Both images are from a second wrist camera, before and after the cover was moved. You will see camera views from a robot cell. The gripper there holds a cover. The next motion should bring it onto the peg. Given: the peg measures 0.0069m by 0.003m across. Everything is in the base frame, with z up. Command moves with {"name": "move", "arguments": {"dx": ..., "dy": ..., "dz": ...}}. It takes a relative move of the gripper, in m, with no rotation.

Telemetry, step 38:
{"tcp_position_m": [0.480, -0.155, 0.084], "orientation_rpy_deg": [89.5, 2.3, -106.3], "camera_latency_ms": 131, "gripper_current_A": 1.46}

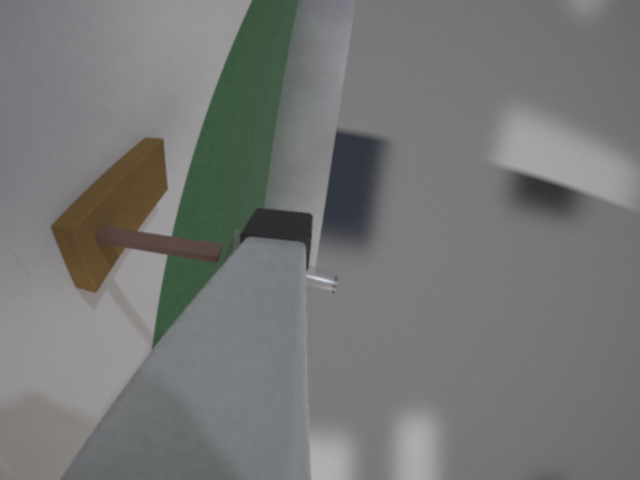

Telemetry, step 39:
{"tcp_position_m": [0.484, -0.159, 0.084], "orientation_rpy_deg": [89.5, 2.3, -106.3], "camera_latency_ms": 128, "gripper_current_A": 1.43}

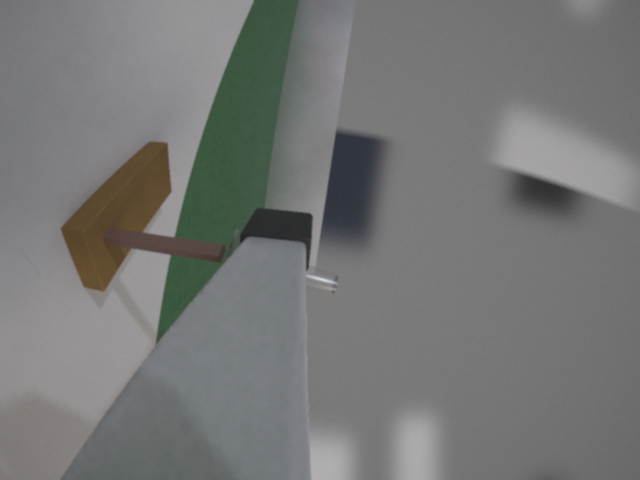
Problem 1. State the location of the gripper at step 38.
[0.480, -0.155, 0.084]
